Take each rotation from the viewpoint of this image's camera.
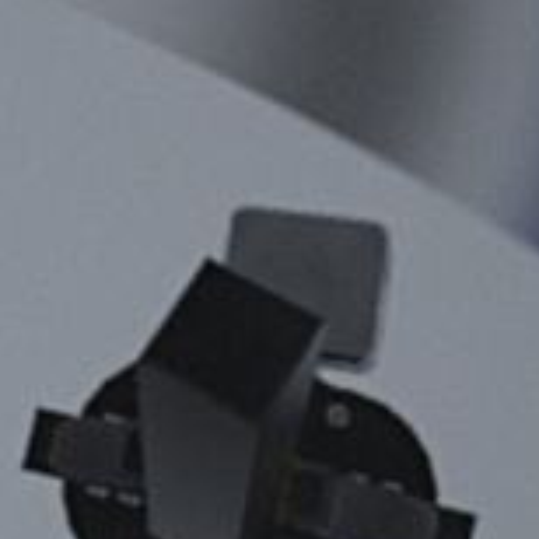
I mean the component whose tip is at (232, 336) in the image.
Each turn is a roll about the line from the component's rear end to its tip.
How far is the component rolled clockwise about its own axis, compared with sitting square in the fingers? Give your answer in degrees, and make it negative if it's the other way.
17
